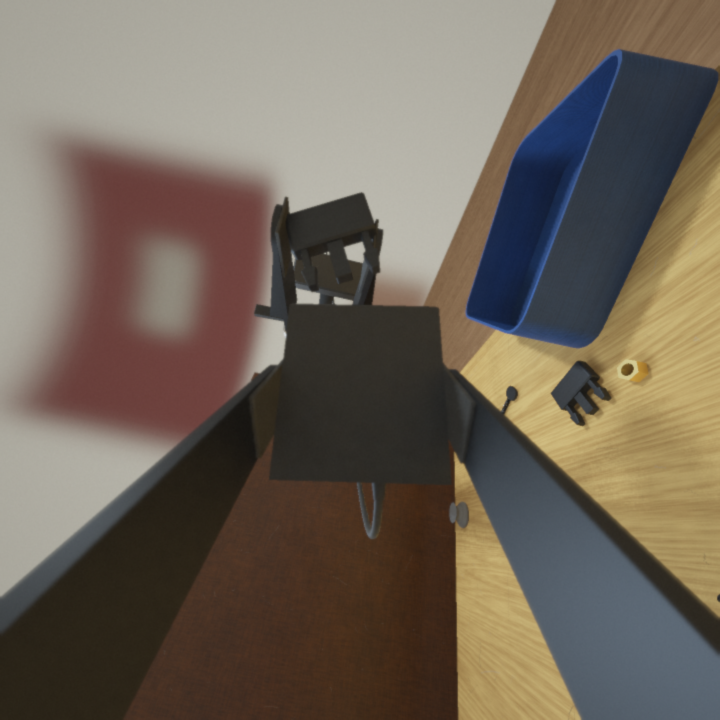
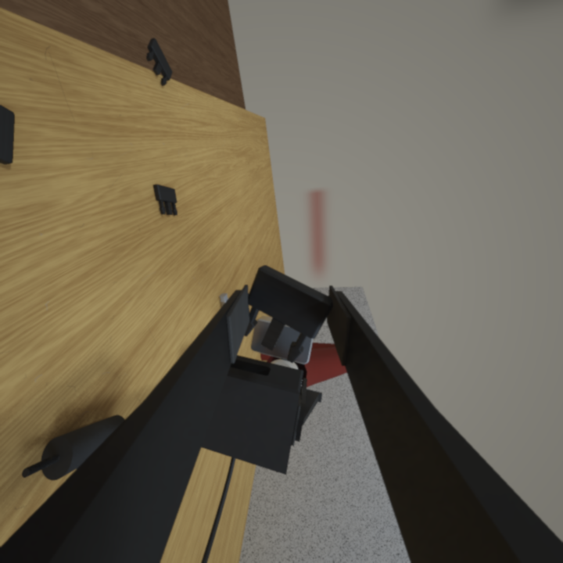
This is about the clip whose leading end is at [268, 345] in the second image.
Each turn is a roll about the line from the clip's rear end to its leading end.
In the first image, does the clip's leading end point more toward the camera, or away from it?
Toward
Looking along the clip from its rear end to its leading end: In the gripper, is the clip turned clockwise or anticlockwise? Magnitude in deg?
Clockwise, 17°
